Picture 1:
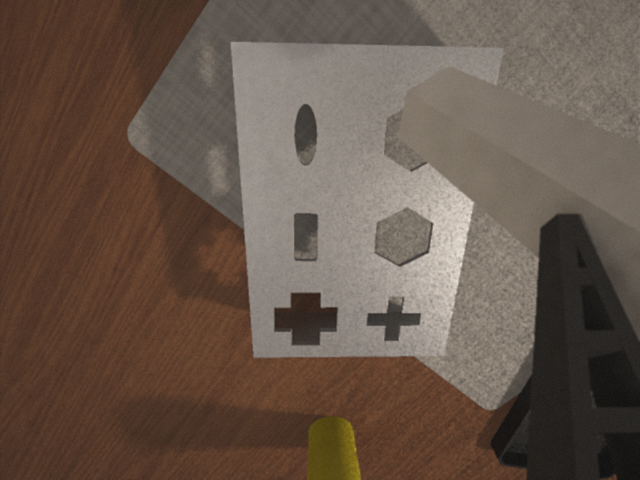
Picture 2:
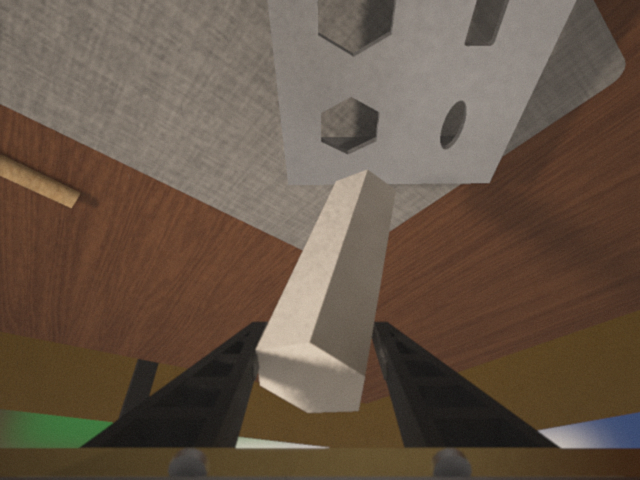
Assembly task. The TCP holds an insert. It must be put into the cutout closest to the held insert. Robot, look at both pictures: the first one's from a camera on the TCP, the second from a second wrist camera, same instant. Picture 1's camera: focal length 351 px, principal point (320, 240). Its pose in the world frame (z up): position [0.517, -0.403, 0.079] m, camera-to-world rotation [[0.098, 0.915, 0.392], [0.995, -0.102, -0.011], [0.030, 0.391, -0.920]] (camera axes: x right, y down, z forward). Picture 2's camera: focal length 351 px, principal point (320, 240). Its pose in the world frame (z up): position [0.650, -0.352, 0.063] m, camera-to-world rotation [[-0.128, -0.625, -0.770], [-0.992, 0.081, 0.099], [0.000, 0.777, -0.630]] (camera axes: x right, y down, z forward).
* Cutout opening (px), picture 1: (415, 137)
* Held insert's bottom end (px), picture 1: (436, 114)
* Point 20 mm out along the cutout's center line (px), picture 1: (428, 142)
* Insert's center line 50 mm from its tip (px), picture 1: (535, 176)
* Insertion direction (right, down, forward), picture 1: [-0.03, -0.39, 0.92]
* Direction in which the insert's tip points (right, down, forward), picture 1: [-0.27, -0.60, 0.76]
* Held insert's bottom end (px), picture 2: (363, 200)
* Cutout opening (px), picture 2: (349, 127)
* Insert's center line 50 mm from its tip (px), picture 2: (343, 267)
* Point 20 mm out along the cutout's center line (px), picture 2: (351, 151)
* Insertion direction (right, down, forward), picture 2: [0.00, -0.78, 0.63]
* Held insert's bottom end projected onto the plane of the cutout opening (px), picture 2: (358, 148)
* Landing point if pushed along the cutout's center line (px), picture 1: (407, 108)
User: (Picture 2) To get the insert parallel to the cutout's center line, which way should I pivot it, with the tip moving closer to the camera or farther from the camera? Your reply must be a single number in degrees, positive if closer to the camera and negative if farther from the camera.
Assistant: 17
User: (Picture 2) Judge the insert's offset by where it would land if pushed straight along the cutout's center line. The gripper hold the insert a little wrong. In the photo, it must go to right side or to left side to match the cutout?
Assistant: Left side
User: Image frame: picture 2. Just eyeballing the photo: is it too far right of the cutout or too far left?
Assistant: It's too far right.
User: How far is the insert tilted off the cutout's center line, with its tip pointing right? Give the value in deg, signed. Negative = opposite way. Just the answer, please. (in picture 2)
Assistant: 12
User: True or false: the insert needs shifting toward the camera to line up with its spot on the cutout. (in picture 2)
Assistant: True
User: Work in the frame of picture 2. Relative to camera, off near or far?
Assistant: Far
